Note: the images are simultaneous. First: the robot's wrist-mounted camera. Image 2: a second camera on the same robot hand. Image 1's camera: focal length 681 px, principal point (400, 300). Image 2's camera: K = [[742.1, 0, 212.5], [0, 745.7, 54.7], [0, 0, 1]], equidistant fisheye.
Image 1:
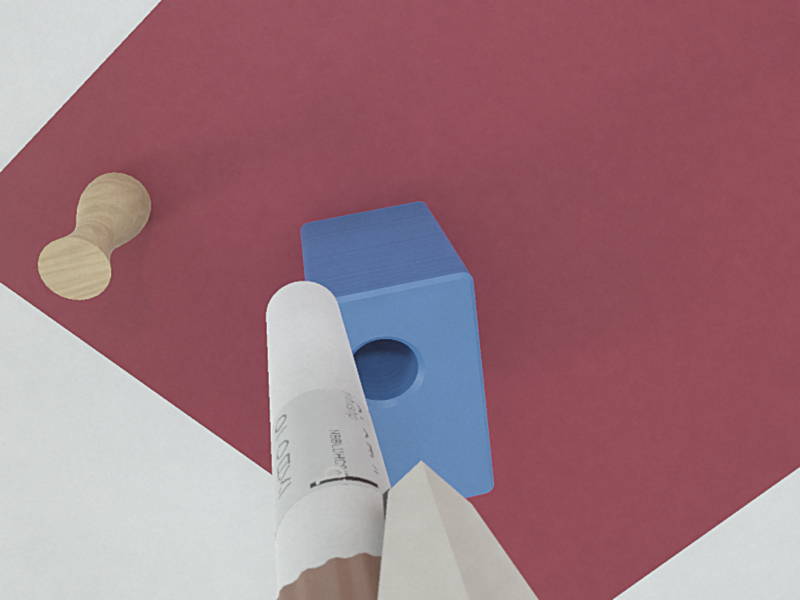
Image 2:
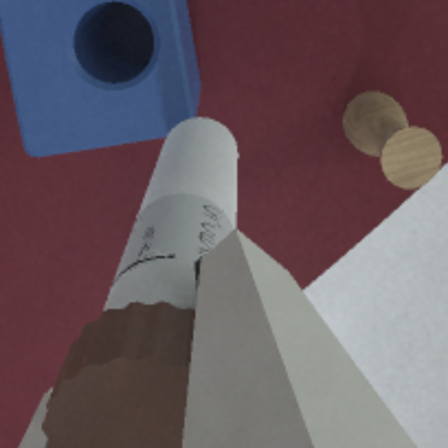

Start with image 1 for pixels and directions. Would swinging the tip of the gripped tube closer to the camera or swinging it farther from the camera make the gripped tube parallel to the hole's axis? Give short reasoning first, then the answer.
If it were straight, the gripped tube would be seen about 27° from end-on
It's seen about 24° from end-on
Its rear end leans 27 - 24 = 3° closer to the camera, so its tip points farther from the camera
Answer: Closer

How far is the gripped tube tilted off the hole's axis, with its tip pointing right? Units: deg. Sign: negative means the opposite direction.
-2

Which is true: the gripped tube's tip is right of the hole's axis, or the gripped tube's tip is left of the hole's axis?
Left

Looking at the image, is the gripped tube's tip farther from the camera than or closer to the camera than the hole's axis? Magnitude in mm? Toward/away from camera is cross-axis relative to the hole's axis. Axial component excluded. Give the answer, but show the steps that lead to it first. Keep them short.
Tip at (303, 313), hole at (383, 373)
Gap along the axis ≈ 11.0 mm
Pushed straight in, it lands at (301, 296)
Its miss has a component of 90.9 px closer to the camera
Scale that way ≈ 2.87 px/mm
Offset = 90.9 / 2.87 = 31.7 mm
Answer: Closer, 31.7 mm
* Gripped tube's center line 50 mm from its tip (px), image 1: (318, 407)
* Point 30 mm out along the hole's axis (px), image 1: (399, 431)
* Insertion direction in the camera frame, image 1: [-0.16, -0.44, 0.89]
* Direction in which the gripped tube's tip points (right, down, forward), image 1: [-0.19, -0.38, 0.91]
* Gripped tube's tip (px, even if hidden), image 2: (200, 152)
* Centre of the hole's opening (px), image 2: (112, 43)
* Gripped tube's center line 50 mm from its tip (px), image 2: (187, 223)
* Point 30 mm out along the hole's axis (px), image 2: (94, 54)
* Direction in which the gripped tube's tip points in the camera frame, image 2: [0.04, -0.16, 0.99]
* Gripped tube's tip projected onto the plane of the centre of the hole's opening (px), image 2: (201, 143)

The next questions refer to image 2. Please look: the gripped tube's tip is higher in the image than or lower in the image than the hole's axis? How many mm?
Lower, 28.2 mm
